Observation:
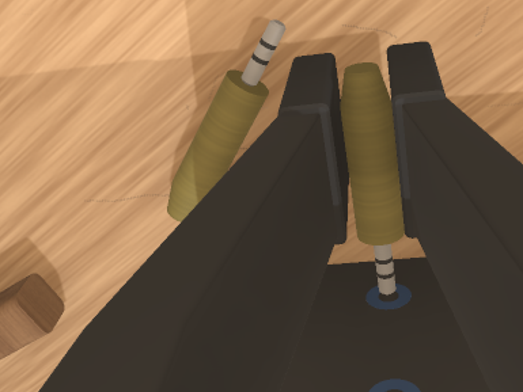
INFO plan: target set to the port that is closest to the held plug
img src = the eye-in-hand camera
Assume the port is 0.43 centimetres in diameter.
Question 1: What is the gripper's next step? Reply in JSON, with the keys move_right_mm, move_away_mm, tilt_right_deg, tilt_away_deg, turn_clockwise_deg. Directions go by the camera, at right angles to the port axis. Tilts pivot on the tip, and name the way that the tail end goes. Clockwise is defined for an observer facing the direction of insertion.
{"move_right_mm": 0.1, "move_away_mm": -0.3, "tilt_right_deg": 0, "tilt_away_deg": 0, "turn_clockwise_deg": 0}
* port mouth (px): (388, 296)
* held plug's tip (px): (387, 291)
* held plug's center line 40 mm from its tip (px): (366, 112)
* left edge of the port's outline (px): (378, 297)
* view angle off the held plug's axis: 55.7°
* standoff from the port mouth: 1 mm
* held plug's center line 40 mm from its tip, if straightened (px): (367, 112)
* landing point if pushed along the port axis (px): (388, 295)
